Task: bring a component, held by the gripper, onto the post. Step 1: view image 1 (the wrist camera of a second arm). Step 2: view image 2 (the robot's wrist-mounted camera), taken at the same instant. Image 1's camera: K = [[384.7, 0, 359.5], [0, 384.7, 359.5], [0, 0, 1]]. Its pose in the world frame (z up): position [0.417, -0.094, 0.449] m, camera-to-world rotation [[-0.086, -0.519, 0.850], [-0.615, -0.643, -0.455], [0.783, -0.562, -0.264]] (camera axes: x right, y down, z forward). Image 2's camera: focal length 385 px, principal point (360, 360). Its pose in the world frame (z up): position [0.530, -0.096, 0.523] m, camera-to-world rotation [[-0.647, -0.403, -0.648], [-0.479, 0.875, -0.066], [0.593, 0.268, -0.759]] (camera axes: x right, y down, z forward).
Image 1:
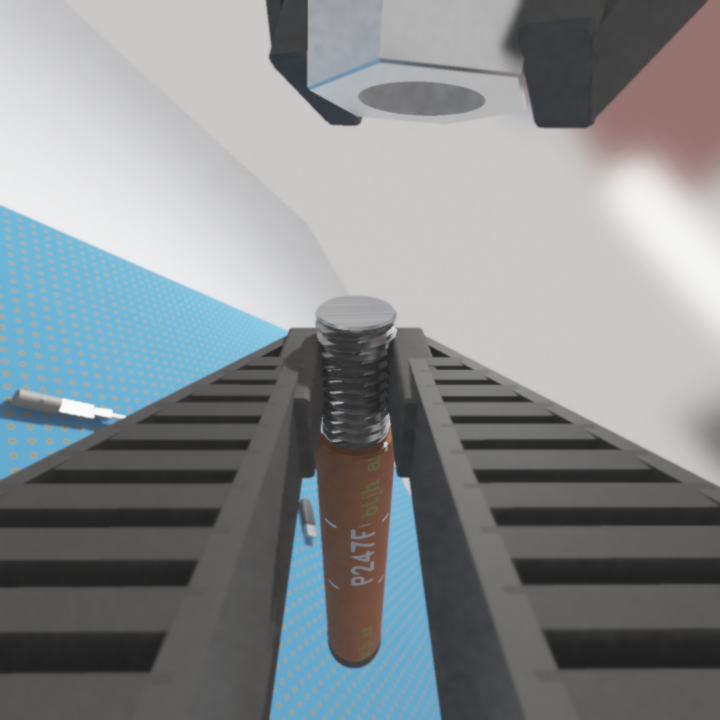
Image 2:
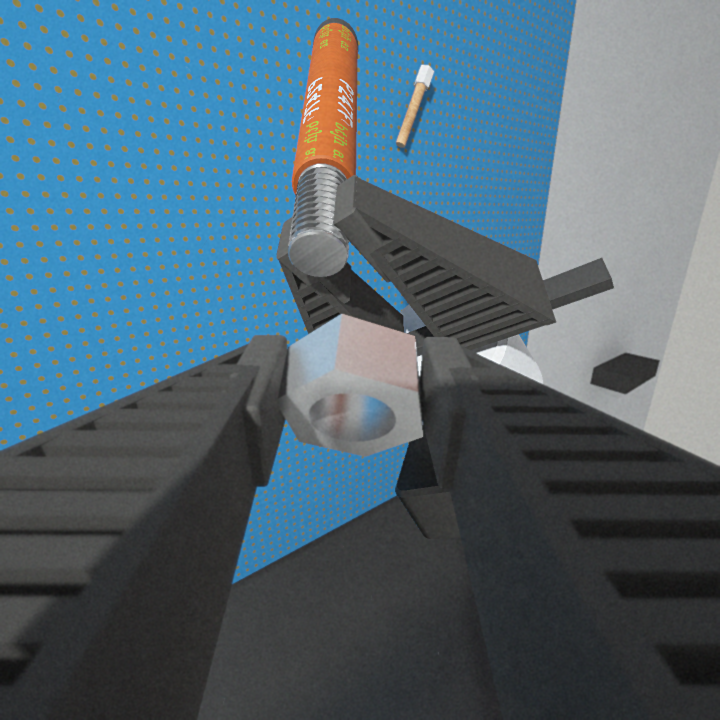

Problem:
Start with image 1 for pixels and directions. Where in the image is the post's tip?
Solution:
(356, 309)
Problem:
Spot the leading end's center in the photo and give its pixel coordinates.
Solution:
(420, 101)
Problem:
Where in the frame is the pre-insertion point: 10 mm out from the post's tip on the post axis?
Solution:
(356, 257)
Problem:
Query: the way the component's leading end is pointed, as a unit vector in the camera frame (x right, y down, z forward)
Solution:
[-0.06, 0.93, 0.37]
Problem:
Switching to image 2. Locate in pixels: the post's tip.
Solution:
(318, 256)
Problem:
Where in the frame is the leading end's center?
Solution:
(356, 364)
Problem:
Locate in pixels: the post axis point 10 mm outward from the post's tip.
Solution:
(315, 285)
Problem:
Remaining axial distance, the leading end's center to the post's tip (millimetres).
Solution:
33 mm
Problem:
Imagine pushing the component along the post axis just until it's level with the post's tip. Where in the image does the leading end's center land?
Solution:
(357, 256)
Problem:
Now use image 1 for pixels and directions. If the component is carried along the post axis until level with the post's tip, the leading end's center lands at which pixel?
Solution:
(403, 323)
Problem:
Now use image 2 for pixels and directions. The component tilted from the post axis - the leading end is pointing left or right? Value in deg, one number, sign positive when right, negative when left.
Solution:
4
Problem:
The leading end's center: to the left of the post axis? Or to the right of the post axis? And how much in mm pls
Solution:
Right, 10 mm
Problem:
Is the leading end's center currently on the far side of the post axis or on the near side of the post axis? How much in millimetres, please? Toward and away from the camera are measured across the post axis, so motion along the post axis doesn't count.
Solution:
Near side, 1 mm
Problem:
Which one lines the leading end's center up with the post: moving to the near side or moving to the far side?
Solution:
Far side
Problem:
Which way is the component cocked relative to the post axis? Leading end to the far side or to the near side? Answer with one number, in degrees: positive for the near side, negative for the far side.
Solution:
-9
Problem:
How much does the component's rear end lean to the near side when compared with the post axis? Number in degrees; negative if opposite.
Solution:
9
